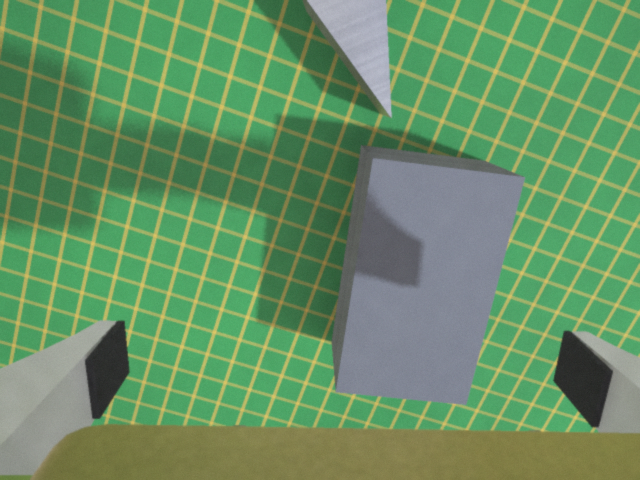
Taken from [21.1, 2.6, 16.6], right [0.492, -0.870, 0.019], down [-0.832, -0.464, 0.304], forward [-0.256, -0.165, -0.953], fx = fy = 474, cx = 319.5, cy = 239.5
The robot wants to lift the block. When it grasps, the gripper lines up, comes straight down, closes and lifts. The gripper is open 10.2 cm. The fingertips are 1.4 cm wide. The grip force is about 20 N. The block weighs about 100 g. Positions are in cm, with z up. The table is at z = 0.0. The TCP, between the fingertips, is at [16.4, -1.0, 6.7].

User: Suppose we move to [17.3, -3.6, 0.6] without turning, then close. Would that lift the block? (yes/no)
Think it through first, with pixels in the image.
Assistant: Open fingertips: [268, 270] and [547, 277]
Their height above the table: 0.6 cm
Way in: clear.
The fingers overlap it by 2.6 cm from their tips.
Width at the pads: 4.4 cm
Once gripped, the pads press on it about 5° from head-on.
Weight: about 100 g
Center of mass: [412, 272], 0.5 cm horizontally from the middle of where it's gripped
The pads can hold that.
Answer: yes

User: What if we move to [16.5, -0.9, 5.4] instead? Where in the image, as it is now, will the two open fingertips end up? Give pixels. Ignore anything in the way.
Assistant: [146, 314] and [533, 324]

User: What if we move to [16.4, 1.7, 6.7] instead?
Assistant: [14, 294] and [464, 305]

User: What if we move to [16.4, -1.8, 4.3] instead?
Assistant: [185, 315] and [539, 323]

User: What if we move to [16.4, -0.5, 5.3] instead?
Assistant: [130, 311] and [518, 320]

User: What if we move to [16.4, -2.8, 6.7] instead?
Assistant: [199, 378] and [615, 387]

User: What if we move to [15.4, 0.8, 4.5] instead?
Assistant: [85, 303] and [449, 312]

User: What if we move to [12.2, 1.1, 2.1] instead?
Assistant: [73, 345] and [370, 351]

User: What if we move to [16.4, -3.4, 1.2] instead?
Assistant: [247, 294] and [533, 301]
